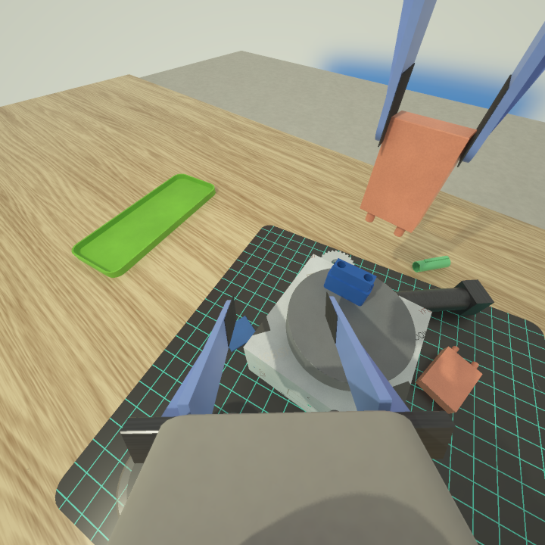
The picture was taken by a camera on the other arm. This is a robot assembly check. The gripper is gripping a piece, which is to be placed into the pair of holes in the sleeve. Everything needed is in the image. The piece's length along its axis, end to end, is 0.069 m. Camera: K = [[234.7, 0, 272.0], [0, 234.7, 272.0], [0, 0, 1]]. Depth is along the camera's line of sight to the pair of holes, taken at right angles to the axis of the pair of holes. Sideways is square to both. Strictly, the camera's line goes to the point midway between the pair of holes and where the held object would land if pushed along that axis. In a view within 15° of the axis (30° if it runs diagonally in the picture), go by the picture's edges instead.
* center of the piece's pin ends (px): (383, 227)
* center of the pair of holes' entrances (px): (354, 271)
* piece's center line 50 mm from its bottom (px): (414, 159)
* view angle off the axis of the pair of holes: 41 degrees
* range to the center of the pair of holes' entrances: 19.6 cm
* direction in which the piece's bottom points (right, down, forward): [0.02, 0.60, 0.80]
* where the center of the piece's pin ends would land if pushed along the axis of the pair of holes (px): (368, 253)

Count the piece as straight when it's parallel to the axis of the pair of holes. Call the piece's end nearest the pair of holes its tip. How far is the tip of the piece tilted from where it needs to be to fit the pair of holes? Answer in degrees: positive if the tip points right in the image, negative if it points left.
+2°

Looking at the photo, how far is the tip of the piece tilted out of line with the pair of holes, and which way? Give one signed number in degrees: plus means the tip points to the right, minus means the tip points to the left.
2°

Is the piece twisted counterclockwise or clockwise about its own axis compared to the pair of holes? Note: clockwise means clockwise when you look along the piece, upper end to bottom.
clockwise

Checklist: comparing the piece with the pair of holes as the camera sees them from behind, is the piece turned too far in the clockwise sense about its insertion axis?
Yes

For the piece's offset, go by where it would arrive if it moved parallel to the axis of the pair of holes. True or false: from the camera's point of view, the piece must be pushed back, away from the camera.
False

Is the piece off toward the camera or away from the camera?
away from the camera

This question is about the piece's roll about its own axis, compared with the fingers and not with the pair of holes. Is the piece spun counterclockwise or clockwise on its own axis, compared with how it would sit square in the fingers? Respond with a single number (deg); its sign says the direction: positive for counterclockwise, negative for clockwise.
-9

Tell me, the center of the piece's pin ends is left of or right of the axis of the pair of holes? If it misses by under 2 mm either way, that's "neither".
right
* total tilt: 2 degrees
